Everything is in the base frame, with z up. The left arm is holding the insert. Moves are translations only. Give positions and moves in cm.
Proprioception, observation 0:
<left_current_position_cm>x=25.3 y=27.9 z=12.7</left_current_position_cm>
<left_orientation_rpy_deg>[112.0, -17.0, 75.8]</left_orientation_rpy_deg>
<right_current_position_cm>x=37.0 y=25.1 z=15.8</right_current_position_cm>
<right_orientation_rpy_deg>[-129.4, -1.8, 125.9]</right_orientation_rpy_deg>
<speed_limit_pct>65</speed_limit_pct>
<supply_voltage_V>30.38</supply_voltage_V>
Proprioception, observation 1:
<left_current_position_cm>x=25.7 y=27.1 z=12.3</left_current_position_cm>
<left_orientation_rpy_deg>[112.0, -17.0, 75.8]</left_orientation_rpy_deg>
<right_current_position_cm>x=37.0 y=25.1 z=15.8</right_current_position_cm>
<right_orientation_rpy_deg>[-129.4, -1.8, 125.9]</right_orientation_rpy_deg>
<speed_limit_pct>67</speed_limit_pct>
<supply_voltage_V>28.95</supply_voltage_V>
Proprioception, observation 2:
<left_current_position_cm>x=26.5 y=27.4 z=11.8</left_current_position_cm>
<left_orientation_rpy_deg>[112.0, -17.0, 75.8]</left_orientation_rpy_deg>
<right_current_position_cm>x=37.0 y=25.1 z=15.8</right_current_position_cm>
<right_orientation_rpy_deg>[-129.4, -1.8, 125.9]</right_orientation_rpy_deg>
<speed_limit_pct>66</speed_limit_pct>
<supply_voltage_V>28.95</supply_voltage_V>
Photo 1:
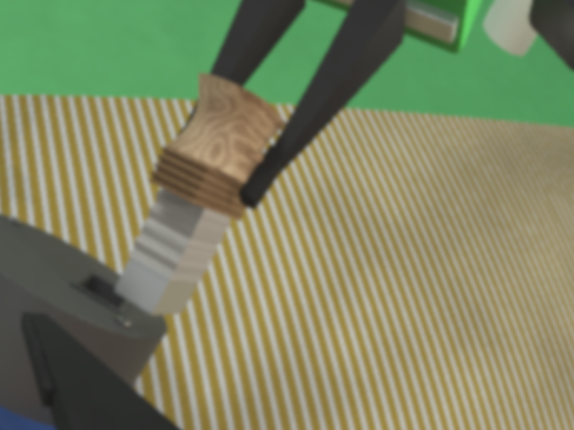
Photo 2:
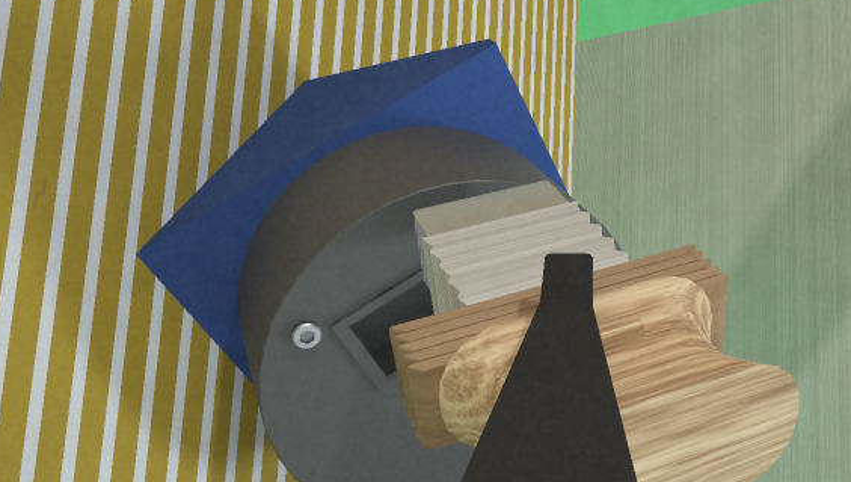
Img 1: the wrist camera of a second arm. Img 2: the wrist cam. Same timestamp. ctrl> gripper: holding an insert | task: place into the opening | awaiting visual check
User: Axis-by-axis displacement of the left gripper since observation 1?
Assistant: x=0.8 y=0.3 z=-0.5
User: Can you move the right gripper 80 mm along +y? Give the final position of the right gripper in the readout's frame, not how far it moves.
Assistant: x=37.0 y=33.1 z=15.8
